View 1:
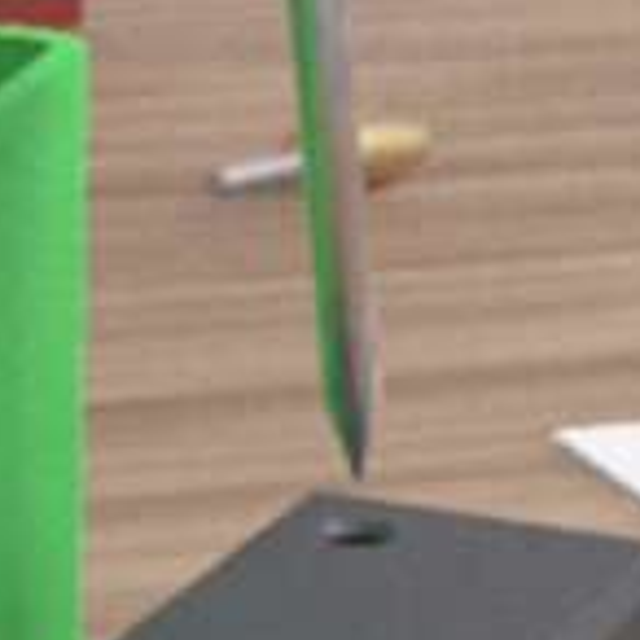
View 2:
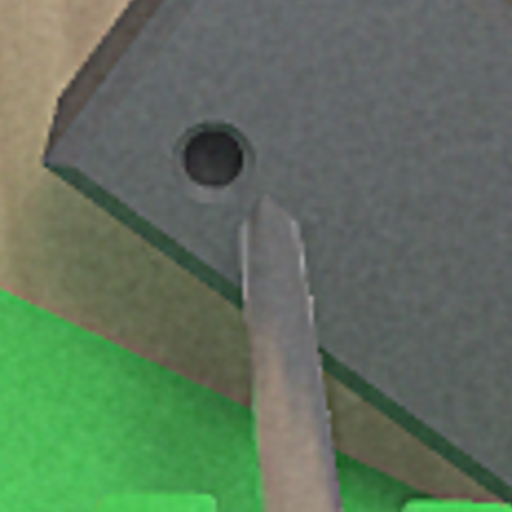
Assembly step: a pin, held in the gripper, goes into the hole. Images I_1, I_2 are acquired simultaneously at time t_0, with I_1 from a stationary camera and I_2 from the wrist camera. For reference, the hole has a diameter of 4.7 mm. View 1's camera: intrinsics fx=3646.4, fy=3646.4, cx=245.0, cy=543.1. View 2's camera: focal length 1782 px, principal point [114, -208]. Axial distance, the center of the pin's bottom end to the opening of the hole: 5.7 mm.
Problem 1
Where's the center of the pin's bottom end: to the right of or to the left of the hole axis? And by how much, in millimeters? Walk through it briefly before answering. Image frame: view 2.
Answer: Tip at [265, 198], hole at [213, 162]
Gap along the axis ≈ 5.7 mm
Pushed straight in, it lands at [261, 175]
Its miss has a component of 46.8 px right
Scale that way ≈ 12.85 px/mm
Offset = 46.8 / 12.85 = 3.6 mm
So: Right, 3.6 mm
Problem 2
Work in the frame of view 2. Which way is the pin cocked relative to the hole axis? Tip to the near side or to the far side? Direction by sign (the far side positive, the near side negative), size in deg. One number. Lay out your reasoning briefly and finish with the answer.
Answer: Tip at [265, 198]
30 mm back along its center line: [290, 417]
If it were straight, that would be at [289, 358]
The difference has a component of 60.1 px to the far side
At about 16.7 px/mm, that's 60.1 / 16.7 = 3.6 mm
Its tail end leans asin(3.6 / 30) = 7° that way, so its tip points to the near side
So: -7
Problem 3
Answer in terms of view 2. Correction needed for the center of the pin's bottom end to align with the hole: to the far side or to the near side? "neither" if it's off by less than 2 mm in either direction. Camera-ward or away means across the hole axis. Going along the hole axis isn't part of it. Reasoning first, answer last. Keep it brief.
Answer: View 2: tip at [265, 198], hole at [213, 162]
View 1: tip at [358, 478], hole at [354, 532]
Let g be the gap along the axis, d the offset away from view 2's camera, and s the offset to the right in view 2
s ≈ 3.6 mm
In view 2 it looks 2.8 mm out along the axis: 0.28 g + 0.96 d - 0.04 s = 2.8
In view 1 it looks 4.1 mm out along the axis: 0.95 g - 0.12 d - 0.3 s = 4.1
Solving: g = 5.6 mm, d = 1.4 mm
So: neither
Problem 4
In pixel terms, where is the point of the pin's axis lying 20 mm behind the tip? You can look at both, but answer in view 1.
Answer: [336, 226]
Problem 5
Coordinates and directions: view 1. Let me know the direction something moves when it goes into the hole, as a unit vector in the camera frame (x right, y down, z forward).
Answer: [-0.02, 0.95, 0.33]
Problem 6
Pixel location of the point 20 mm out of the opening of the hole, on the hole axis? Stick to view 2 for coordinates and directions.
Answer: [218, 249]
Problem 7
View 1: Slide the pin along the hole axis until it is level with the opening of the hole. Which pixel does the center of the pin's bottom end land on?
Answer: [355, 548]
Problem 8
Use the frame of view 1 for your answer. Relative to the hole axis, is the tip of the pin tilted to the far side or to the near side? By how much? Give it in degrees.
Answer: Far side, 2°
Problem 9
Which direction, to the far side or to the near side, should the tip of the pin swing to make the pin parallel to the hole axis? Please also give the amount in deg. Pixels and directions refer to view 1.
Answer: Near side, 2°
